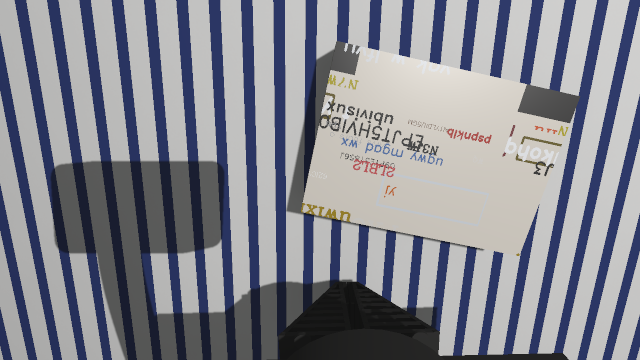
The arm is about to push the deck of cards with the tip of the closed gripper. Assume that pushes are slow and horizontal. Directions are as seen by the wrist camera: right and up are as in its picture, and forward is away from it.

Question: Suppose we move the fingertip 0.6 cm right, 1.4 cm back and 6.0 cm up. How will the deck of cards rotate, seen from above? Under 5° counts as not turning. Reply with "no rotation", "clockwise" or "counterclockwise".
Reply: clockwise
